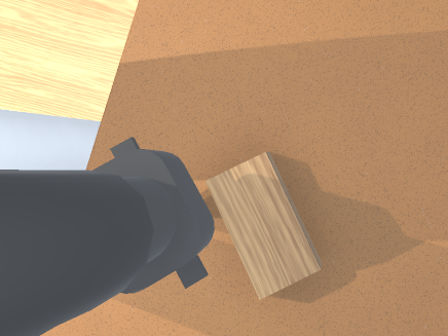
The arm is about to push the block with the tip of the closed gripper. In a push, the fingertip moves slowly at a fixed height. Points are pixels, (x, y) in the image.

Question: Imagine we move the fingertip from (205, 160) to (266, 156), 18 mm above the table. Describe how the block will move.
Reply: It slides, and turns clockwise by about 15° (seen from above).
